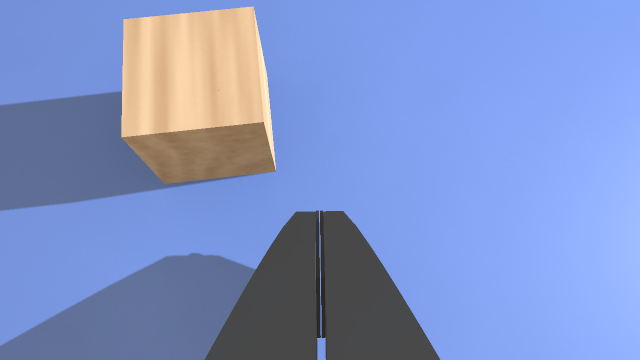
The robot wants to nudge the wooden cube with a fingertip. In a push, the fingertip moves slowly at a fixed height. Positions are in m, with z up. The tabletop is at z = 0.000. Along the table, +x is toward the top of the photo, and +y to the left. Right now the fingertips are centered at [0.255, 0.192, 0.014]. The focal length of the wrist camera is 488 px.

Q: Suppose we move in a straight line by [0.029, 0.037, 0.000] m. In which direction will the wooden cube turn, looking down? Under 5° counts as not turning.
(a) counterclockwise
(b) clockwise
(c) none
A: b

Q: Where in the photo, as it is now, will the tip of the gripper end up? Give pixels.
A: [179, 131]

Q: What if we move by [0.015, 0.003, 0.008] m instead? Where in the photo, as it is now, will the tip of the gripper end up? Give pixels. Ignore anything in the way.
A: [308, 167]

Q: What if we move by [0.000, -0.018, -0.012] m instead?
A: [387, 248]

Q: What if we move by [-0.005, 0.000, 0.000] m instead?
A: [319, 258]
